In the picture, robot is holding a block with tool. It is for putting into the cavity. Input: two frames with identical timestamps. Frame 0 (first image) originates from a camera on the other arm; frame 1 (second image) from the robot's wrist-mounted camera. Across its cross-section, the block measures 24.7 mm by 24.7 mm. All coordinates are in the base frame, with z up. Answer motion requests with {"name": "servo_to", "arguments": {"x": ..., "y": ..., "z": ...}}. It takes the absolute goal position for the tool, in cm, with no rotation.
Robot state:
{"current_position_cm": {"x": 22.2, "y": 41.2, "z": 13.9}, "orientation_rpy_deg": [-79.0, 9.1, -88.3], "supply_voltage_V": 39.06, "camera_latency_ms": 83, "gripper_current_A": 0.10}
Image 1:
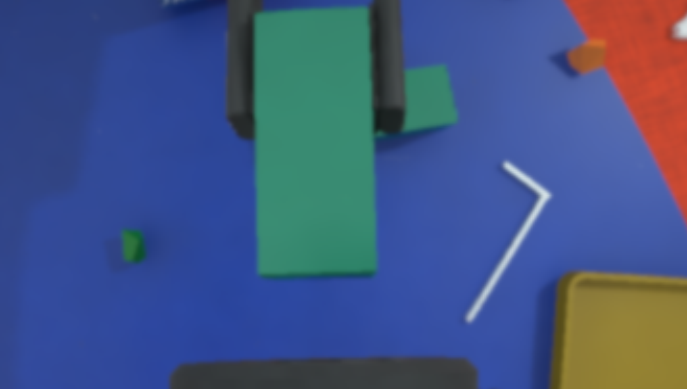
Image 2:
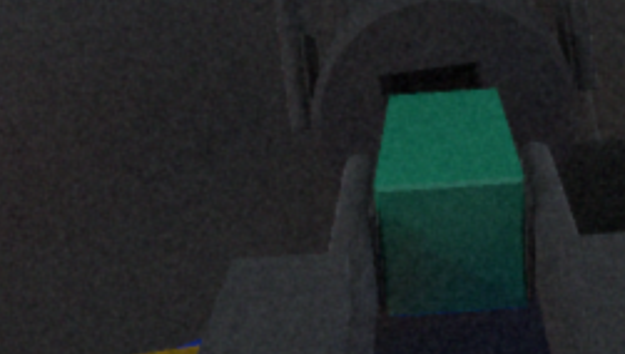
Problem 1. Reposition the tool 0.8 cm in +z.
{"name": "servo_to", "arguments": {"x": 22.2, "y": 41.2, "z": 14.7}}
